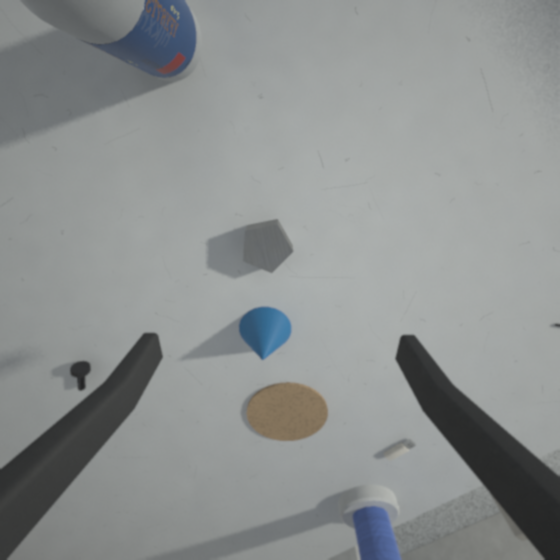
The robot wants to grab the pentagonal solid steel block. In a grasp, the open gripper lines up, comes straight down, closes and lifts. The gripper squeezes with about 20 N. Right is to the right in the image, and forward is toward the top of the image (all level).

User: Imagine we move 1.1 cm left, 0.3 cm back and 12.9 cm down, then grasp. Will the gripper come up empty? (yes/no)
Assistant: yes
